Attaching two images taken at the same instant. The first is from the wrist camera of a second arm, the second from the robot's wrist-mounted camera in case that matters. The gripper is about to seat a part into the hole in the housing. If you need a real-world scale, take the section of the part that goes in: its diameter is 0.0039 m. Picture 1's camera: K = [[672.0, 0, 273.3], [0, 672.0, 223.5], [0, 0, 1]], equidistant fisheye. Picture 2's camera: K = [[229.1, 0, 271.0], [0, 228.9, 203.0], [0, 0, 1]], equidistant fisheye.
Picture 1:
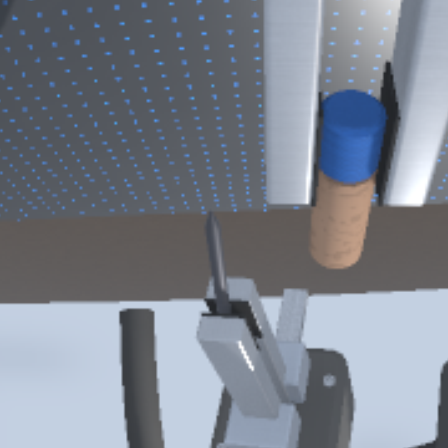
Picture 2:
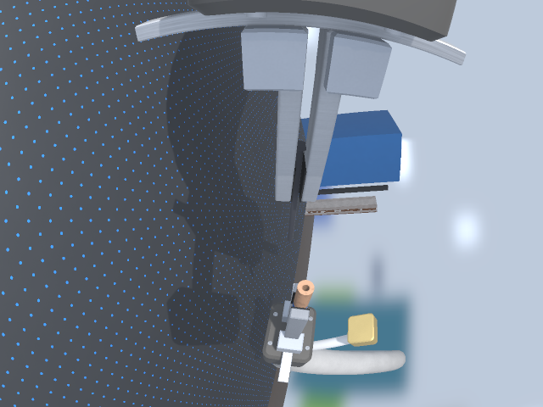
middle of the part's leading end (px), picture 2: (289,243)
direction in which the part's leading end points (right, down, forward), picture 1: [0.00, -0.58, -0.81]
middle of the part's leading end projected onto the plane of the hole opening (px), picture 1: (208,191)
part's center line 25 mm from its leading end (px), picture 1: (218,268)
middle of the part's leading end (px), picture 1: (210,211)
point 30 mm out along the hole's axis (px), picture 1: (326,313)
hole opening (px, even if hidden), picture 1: (335,246)
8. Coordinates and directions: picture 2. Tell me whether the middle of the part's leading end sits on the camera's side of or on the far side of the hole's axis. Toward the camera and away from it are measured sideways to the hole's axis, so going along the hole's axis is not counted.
far side
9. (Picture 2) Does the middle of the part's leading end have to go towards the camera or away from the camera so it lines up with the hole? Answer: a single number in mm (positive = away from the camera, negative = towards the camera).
-26.8
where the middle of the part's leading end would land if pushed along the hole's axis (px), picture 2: (288,250)
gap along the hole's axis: 7.8 mm
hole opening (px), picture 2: (305,287)
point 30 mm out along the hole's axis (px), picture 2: (313,263)
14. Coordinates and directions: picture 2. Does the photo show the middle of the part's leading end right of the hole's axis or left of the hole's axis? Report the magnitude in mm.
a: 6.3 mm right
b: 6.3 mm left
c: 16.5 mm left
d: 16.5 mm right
c
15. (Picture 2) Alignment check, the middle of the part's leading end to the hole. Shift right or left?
right
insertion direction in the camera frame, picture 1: [0.00, -0.58, -0.81]
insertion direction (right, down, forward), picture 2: [-0.01, 0.73, 0.69]
